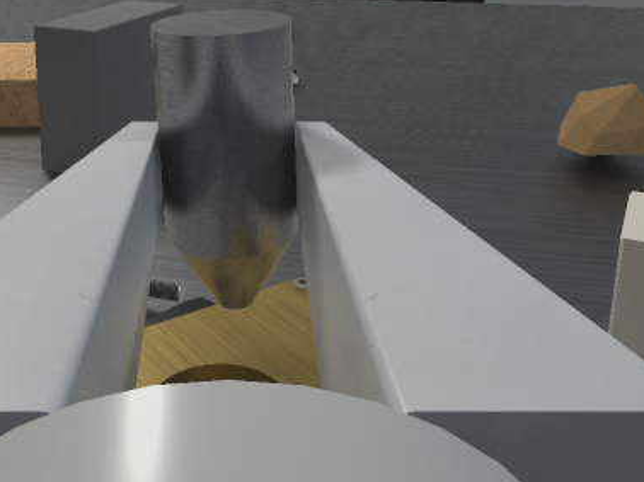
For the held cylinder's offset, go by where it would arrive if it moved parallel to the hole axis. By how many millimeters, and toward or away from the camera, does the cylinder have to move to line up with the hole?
6 mm toward the camera.
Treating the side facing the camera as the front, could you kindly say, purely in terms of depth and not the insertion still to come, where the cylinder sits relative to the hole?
Behind it
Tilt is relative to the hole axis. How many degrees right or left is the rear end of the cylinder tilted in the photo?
3° left.
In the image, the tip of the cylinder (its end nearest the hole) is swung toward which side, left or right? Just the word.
right
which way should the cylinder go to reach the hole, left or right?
left
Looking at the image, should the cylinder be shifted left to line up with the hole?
Yes
